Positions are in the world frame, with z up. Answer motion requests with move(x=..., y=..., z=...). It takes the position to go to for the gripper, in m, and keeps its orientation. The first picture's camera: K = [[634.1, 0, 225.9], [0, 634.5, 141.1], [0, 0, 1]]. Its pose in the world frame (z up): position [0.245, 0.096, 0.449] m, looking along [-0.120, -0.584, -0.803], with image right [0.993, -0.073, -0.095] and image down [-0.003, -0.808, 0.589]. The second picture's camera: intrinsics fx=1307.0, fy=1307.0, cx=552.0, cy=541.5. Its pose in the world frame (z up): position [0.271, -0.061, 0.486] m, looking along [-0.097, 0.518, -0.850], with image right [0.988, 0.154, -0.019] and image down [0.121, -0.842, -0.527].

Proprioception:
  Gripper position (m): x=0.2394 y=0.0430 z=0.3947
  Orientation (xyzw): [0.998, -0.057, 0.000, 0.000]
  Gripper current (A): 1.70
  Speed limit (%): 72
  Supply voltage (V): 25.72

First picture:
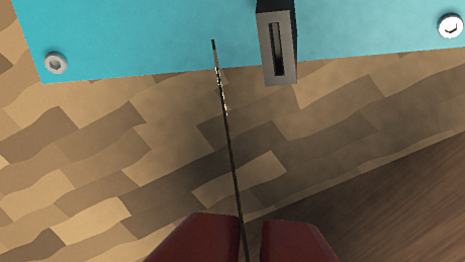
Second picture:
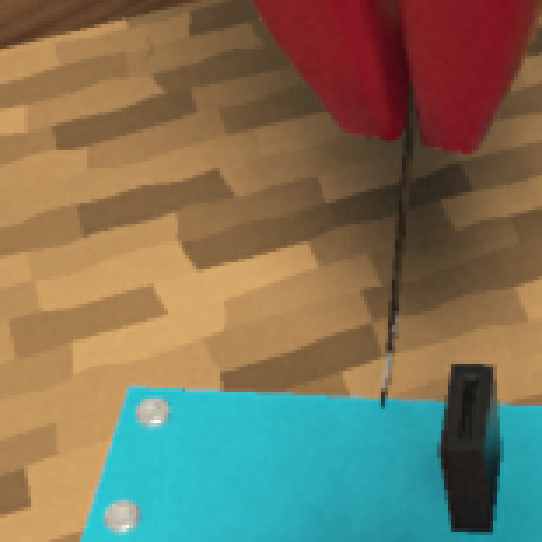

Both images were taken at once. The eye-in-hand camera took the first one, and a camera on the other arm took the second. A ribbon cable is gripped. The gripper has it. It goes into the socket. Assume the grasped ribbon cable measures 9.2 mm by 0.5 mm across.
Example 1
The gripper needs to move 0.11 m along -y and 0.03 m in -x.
move(x=0.2094, y=-0.0670, z=0.3947)
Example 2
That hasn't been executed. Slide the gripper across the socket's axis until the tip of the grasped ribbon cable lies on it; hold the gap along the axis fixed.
move(x=0.2496, y=0.0432, z=0.3947)
